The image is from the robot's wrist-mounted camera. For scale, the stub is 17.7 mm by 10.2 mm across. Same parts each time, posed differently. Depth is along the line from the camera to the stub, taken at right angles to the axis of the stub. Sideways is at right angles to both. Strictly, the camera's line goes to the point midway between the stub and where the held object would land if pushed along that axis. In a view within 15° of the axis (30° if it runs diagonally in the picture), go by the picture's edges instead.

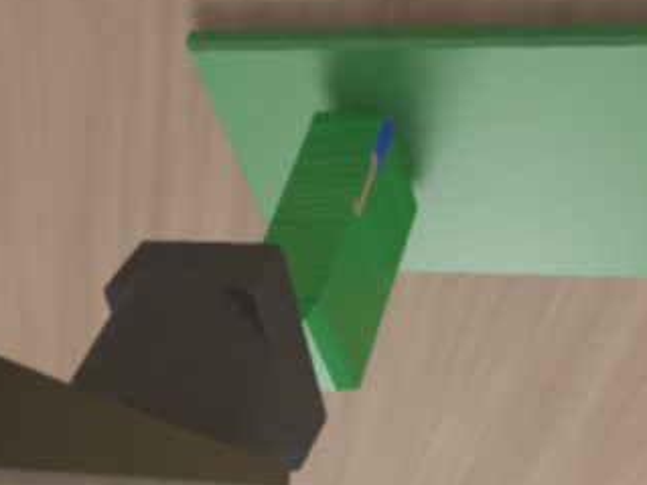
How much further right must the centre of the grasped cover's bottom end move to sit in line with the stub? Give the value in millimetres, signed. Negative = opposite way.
7.3
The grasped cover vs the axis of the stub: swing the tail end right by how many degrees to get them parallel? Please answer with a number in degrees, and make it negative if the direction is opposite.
7
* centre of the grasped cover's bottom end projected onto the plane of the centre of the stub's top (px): (262, 269)

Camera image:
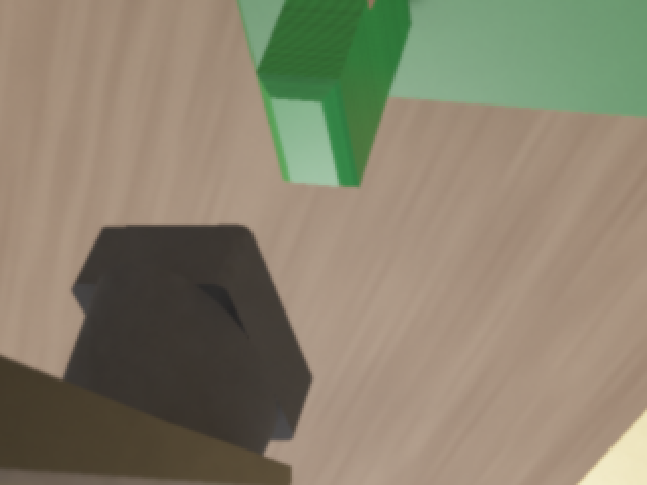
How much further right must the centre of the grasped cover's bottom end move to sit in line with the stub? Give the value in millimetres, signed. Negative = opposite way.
3.4
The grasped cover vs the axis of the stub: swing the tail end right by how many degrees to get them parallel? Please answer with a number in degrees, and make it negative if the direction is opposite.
1
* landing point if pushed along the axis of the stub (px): (285, 115)

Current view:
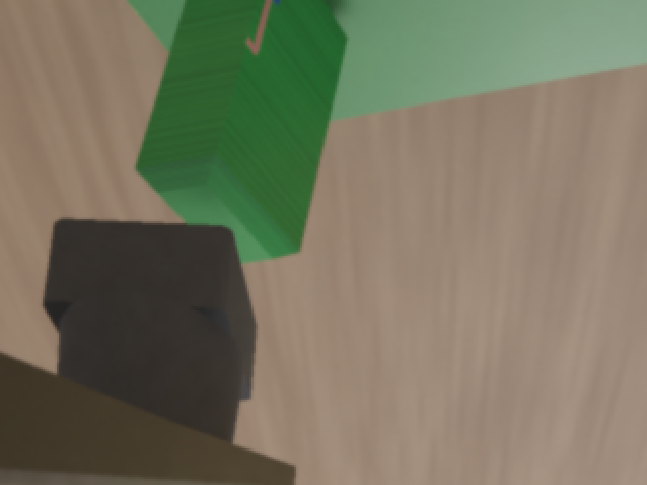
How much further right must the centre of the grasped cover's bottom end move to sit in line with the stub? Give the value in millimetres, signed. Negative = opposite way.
3.9
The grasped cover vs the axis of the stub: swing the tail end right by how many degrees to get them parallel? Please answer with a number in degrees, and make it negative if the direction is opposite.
-8
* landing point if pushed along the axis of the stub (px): (186, 194)

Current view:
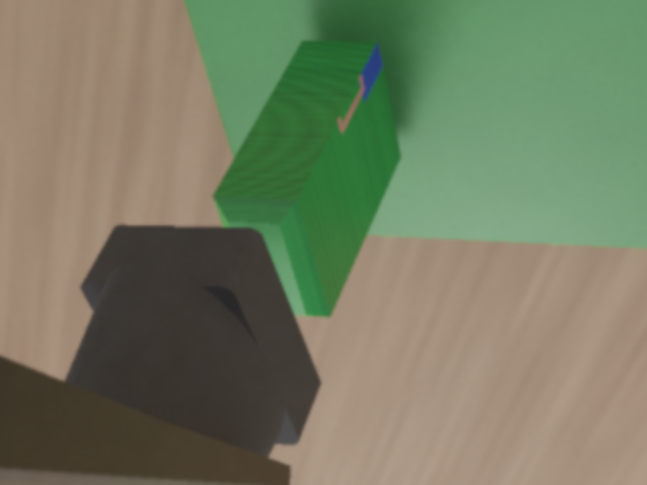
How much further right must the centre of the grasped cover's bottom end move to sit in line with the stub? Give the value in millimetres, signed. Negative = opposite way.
2.4
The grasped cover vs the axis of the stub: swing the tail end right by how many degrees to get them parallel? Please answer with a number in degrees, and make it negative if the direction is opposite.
-2
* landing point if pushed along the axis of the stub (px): (259, 238)

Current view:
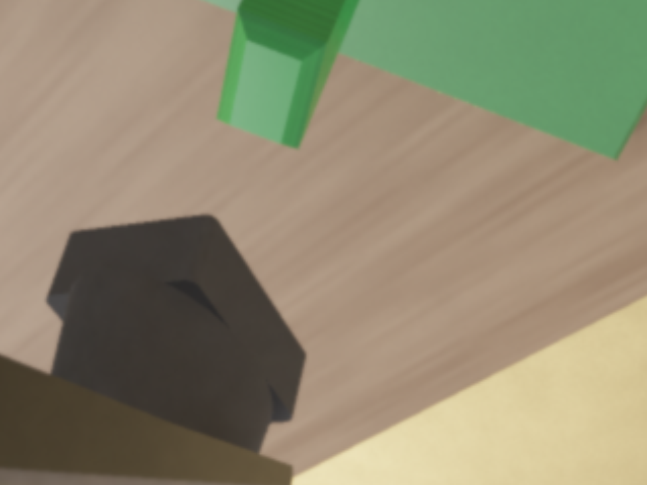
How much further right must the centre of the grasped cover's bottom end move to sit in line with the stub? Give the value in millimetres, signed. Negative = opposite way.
-1.8
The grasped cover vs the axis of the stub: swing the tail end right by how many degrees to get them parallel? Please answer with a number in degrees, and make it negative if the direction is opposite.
-6
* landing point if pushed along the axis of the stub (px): (265, 132)
